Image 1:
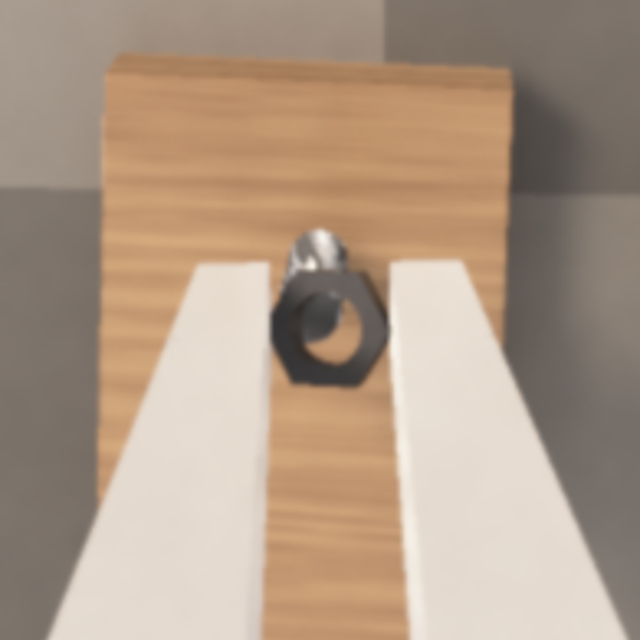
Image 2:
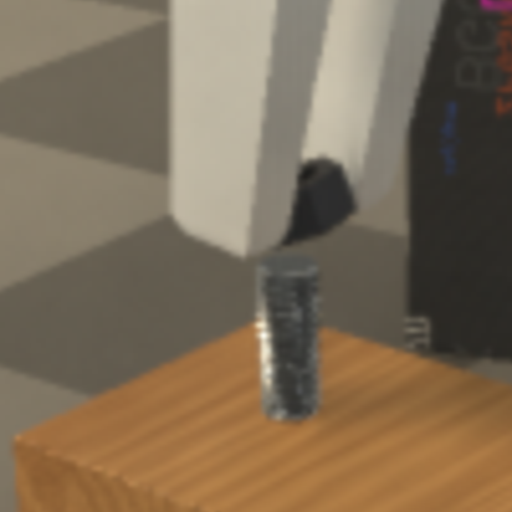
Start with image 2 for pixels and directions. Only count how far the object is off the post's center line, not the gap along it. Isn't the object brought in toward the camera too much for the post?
No
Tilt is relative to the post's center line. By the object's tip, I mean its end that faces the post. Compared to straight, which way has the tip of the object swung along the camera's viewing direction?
Toward the camera
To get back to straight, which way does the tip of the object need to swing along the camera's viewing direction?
Away from the camera
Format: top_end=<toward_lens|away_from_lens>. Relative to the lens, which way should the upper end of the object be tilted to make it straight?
top_end=toward_lens
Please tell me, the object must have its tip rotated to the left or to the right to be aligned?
To the left.
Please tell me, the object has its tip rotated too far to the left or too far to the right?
Too far to the right.
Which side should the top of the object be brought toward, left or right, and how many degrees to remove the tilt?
Right, 17.3°
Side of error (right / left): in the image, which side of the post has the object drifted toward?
Right
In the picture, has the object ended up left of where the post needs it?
No
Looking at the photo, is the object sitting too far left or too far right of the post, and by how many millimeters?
Too far right, 1.6 mm
